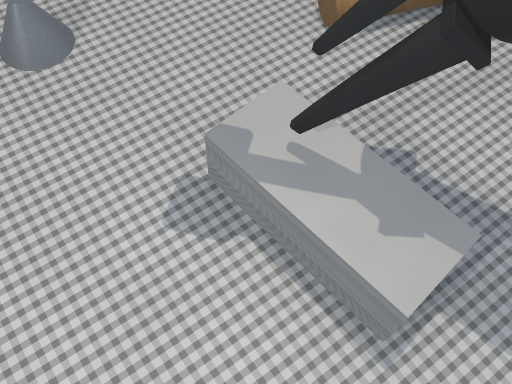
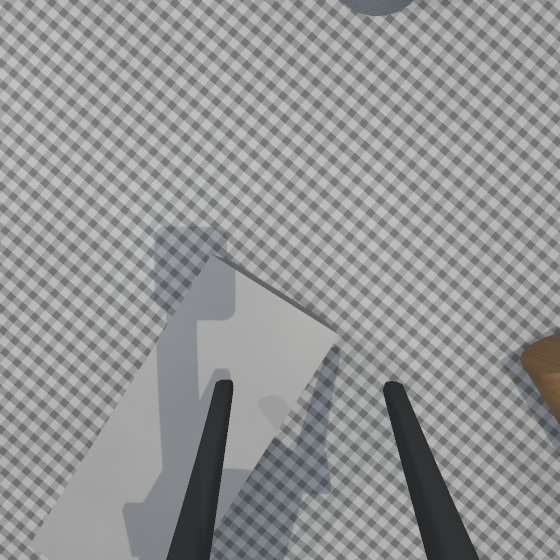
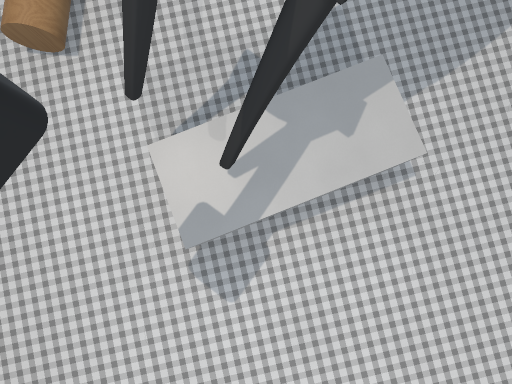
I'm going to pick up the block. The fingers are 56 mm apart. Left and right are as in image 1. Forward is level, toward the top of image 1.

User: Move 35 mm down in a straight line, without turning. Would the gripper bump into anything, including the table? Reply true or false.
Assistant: true
